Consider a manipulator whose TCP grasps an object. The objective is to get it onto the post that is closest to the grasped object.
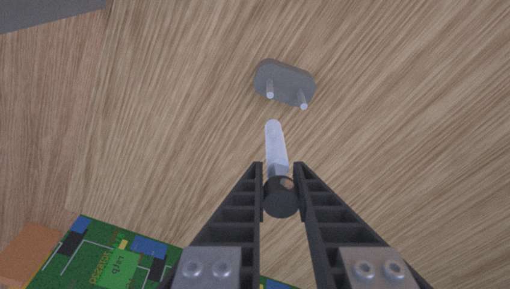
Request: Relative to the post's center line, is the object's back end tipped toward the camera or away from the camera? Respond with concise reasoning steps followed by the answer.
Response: If it were straight, the object would be seen about 31° from end-on
It's seen about 25° from end-on
Its back end leans 31 - 25 = 6° toward the camera, so its leading end points away from the camera
Final answer: Toward
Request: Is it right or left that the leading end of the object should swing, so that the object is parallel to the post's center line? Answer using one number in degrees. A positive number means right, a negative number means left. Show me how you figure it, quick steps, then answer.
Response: Leading end at (272, 126)
50 mm back along its center line: (277, 167)
If it were straight, that would be at (276, 175)
The difference has a component of 1.7 px right
At about 1.97 px/mm, that's 1.7 / 1.97 = 0.9 mm
Its back end leans asin(0.9 / 50) = 1° that way, so its leading end points left
Final answer: 1
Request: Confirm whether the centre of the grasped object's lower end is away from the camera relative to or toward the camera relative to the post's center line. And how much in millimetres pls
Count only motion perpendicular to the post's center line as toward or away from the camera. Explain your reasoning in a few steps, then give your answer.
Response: Leading end at (272, 126), post at (270, 95)
Gap along the axis ≈ 57.0 mm
Pushed straight on, it lands at (270, 92)
Its miss has a component of 2.4 px toward the camera
Scale that way ≈ 1.09 px/mm
Offset = 2.4 / 1.09 = 2.2 mm
Final answer: Toward, 2.2 mm
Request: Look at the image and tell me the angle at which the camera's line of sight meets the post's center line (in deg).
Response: 24°
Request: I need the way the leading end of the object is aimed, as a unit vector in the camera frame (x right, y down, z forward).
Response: [0.01, -0.48, 0.88]
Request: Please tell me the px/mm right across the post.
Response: 1.2
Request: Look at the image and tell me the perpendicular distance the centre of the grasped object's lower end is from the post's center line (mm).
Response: 2.3 mm
